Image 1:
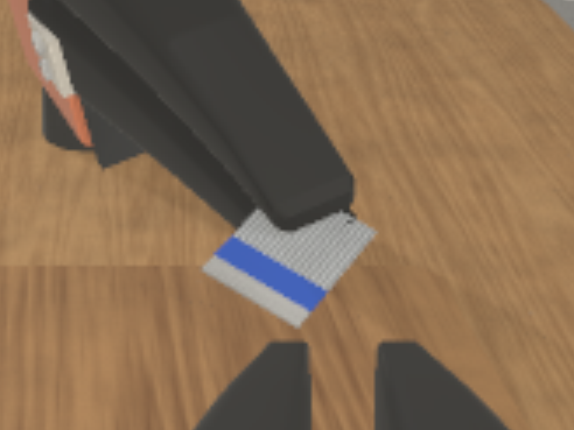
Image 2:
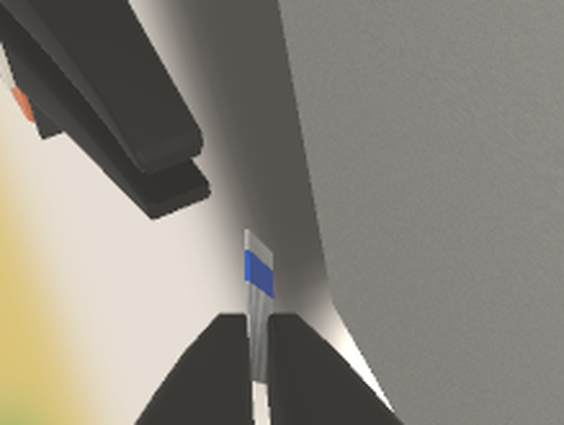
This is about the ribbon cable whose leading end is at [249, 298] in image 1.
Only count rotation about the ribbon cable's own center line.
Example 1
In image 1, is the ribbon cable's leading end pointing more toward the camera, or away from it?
toward
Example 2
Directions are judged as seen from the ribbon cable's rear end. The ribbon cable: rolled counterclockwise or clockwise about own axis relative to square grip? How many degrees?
15° counterclockwise
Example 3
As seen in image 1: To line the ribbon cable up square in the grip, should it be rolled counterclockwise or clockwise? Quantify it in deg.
15° counterclockwise
